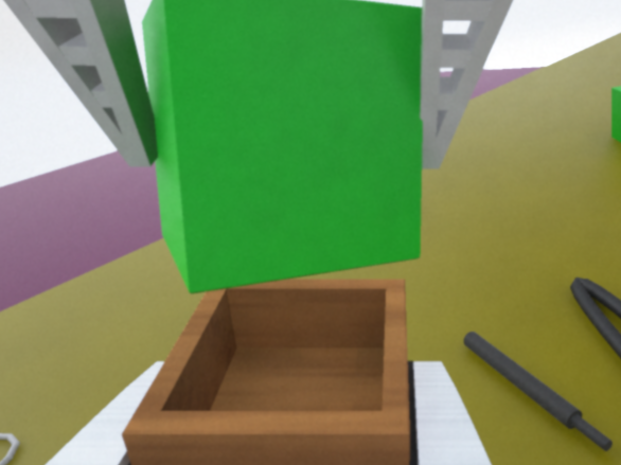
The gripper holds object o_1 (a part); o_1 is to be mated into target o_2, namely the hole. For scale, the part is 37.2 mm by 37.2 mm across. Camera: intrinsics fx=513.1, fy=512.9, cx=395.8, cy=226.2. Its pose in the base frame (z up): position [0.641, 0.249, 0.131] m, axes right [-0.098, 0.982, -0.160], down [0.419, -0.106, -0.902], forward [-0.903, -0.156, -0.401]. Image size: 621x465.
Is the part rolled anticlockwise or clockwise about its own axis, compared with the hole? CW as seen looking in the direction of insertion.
anticlockwise

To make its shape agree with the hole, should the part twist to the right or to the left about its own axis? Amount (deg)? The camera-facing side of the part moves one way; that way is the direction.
left, 29°

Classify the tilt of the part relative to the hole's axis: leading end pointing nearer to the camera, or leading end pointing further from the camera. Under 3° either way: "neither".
nearer

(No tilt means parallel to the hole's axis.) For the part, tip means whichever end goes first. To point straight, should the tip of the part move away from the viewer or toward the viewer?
away

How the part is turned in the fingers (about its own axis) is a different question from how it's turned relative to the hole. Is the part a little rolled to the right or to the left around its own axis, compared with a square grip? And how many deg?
right, 29°

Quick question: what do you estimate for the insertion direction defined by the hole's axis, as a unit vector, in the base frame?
[-0.03, -0.16, -0.99]

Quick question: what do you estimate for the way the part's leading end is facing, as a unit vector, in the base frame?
[0.21, -0.15, -0.97]

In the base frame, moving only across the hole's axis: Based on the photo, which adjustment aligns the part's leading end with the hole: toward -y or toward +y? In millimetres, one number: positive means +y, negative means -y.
-1.0

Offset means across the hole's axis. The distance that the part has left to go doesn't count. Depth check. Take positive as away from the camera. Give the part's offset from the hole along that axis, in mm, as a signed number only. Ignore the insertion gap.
-2.5

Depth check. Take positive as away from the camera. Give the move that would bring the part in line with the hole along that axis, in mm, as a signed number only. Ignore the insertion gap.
+2.5

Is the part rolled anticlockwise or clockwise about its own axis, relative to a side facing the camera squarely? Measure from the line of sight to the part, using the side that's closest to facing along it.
anticlockwise

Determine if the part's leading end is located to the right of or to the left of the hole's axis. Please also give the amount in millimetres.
right, 0.2 mm

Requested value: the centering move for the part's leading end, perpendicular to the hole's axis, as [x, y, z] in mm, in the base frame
[-2.3, -1.0, 0.2]
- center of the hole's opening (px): (291, 339)
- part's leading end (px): (281, 247)
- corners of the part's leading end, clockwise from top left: (162, 236), (336, 218), (420, 259), (189, 295)
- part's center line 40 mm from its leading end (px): (271, 16)
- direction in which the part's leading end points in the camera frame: [-0.01, 0.97, 0.22]
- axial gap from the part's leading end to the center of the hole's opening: 23.4 mm
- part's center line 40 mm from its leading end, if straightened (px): (255, 13)
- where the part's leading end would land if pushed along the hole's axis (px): (293, 347)
